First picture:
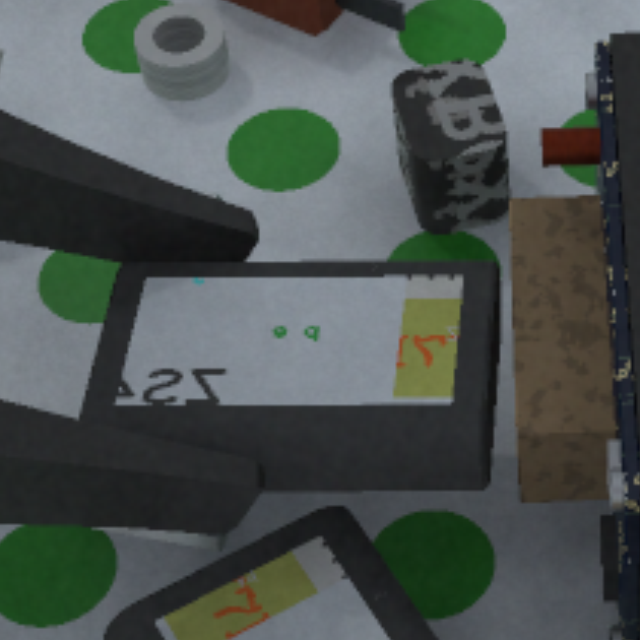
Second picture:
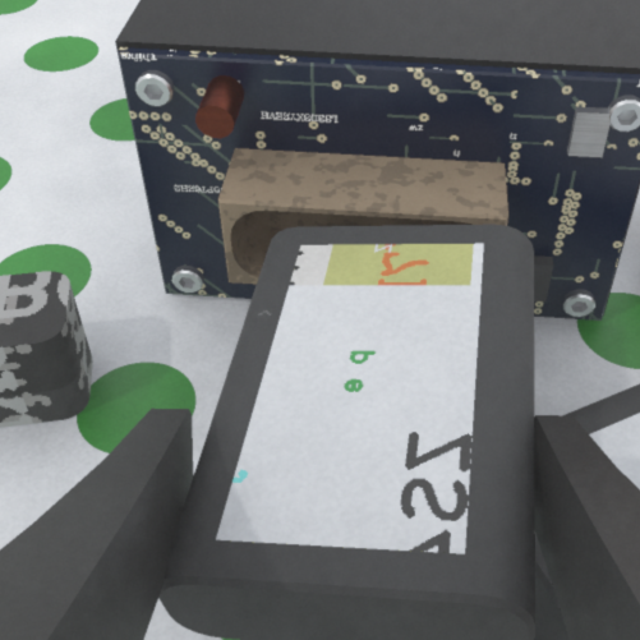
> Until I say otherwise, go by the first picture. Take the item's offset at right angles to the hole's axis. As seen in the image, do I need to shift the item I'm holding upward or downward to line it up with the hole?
upward
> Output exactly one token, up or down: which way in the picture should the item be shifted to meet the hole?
up
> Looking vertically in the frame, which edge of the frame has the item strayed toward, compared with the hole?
The bottom edge
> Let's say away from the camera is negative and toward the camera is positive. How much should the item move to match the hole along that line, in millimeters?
-5.6 mm
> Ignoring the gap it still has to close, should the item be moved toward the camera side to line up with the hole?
No
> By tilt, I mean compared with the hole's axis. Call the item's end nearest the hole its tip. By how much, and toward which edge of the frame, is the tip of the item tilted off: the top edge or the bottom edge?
2° toward the bottom edge
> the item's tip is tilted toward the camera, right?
yes
